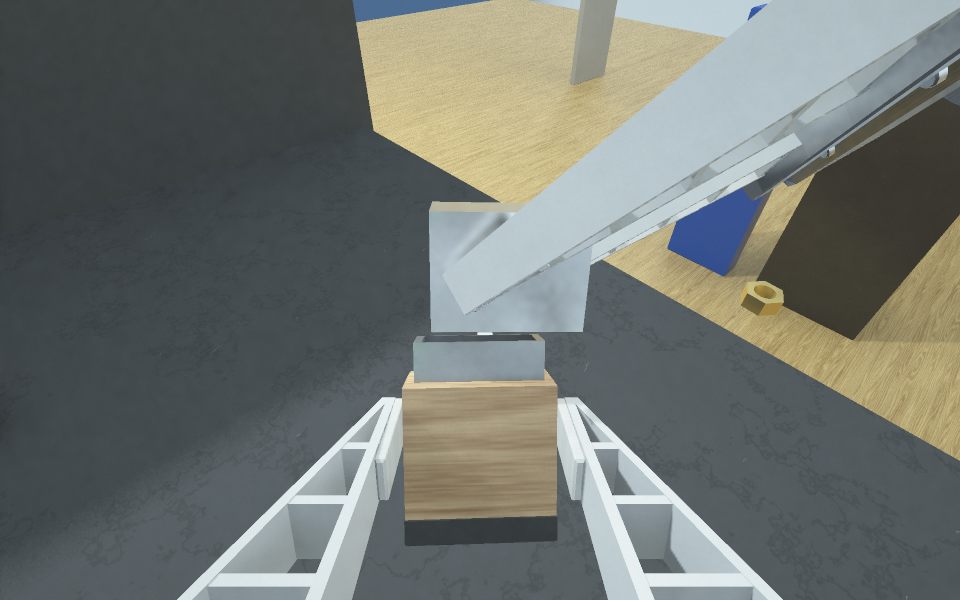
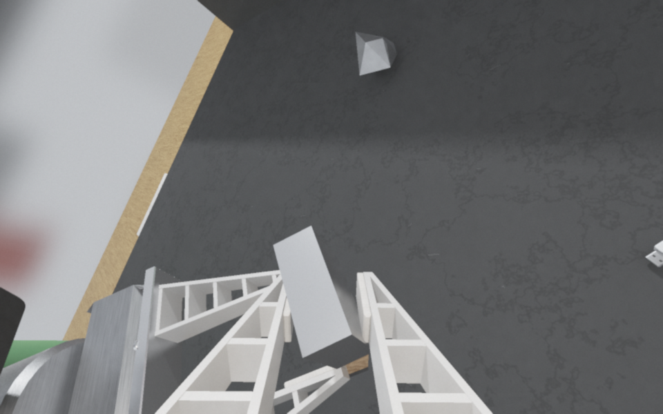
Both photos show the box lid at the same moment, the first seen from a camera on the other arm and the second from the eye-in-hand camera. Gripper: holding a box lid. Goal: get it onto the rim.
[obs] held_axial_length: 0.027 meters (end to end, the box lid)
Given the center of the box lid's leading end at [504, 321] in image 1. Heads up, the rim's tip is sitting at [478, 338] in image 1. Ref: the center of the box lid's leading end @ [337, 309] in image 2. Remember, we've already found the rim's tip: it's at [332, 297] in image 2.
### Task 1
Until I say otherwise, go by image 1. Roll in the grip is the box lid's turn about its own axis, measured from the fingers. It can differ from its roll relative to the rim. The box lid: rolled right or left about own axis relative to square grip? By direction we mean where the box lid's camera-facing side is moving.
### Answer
Right
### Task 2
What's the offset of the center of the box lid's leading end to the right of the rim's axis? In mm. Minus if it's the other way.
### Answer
6.3
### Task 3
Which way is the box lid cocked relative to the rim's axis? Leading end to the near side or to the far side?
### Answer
Far side
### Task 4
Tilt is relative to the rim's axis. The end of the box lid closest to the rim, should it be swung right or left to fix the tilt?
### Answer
It should be swung right.
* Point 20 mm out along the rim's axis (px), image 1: [477, 254]
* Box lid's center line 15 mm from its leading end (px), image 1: [507, 261]
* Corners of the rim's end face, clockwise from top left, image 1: [417, 336], [538, 334], [544, 340], [413, 342]
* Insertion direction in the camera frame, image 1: [0.01, 1.00, 0.09]
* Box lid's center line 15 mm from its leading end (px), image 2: [322, 296]
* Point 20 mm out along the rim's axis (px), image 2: [327, 272]
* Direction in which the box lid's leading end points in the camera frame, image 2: [0.33, 0.52, 0.79]
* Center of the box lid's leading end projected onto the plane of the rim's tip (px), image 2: [338, 313]
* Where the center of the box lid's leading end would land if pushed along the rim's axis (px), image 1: [504, 337]
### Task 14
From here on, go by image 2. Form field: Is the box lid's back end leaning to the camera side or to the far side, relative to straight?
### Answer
The back end leans 4° to the camera side.
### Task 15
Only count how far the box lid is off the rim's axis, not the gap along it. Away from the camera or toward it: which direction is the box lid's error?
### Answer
Toward the camera.
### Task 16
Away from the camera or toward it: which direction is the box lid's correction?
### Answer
Away from the camera.
